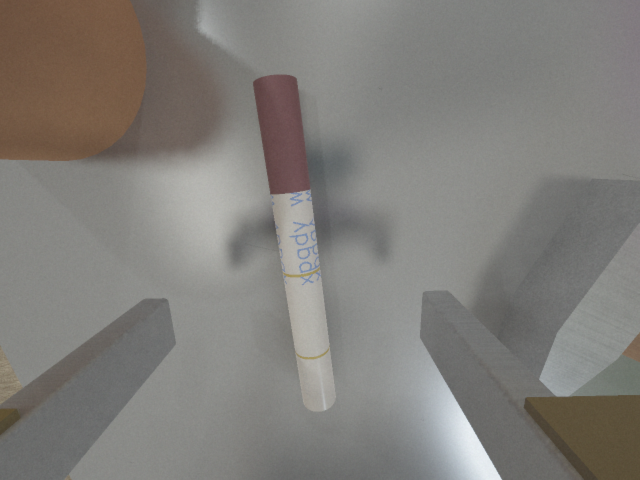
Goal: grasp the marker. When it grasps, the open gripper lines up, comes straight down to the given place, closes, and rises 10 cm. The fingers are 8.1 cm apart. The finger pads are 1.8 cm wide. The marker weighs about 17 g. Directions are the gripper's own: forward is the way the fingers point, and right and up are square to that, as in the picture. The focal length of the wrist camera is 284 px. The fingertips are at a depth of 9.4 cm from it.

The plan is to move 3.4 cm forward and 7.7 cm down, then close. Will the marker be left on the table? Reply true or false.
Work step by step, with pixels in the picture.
Open fingertips: (231, 421) and (389, 417)
Their height above the table: 0.5 cm
Way in: clear.
Between the pads: nothing. They close 0.7 cm to the side of it.
Answer: true

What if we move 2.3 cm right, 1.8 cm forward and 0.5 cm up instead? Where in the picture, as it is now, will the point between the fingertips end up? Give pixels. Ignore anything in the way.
(359, 278)

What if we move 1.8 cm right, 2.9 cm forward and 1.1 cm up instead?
(344, 257)
